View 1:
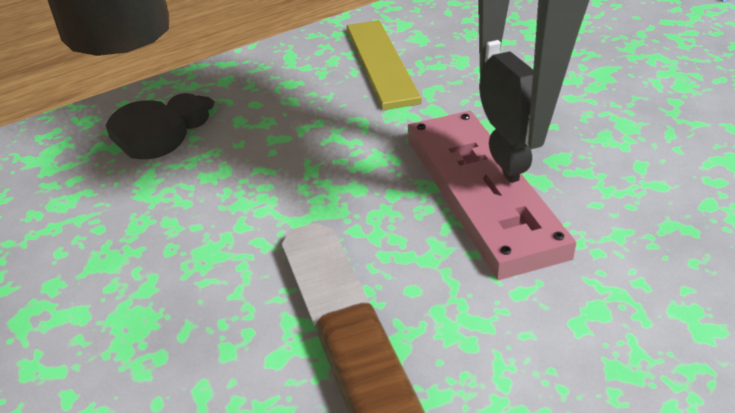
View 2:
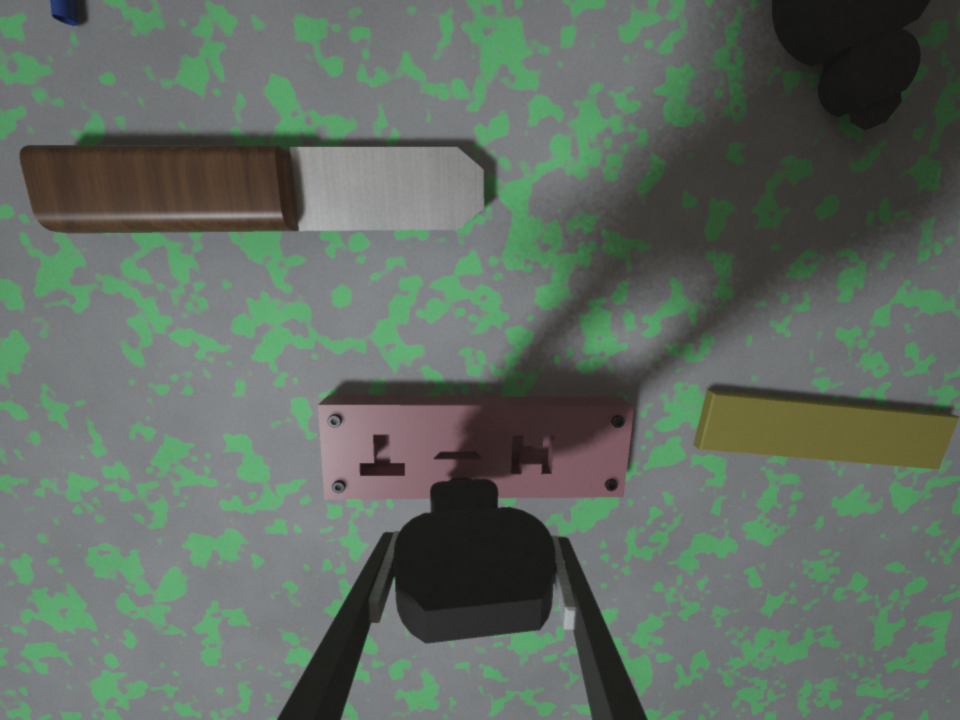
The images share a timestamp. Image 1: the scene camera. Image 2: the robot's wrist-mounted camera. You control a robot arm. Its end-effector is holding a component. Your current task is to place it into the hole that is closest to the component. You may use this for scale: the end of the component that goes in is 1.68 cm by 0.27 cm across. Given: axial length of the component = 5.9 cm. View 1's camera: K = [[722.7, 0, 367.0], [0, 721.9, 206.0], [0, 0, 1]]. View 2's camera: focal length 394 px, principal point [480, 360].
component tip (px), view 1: [508, 179]
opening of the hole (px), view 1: [491, 185]
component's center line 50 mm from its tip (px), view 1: [514, 82]
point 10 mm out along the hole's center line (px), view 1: [492, 168]
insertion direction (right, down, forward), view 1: [0.05, 0.76, 0.65]
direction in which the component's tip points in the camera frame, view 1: [0.06, 0.81, 0.58]
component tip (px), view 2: [459, 479]
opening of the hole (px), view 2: [458, 455]
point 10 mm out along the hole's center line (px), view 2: [457, 469]
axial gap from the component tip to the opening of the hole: 0.5 mm
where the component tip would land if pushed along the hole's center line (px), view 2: [459, 478]
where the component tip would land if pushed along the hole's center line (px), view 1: [508, 180]

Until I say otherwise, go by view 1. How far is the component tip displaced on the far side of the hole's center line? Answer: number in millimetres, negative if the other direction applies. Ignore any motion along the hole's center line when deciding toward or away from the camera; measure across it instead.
5.0

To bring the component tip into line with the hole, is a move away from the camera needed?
no

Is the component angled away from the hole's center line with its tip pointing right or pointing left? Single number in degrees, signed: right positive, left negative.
2

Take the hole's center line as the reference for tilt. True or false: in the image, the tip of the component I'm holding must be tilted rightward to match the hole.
False

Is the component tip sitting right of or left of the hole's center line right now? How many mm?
right, 7.6 mm

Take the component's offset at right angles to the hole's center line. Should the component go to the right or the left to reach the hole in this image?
The left

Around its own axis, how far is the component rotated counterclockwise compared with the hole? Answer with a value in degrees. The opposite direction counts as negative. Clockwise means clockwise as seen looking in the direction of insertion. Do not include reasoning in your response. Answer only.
1

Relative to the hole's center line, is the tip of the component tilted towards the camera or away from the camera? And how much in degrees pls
towards, 5°

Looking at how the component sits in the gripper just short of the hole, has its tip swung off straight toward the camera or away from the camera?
Its tip has swung 5° toward the camera.

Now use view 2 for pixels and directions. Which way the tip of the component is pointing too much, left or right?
It points too much to the left.

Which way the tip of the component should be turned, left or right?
It should be turned to the right.
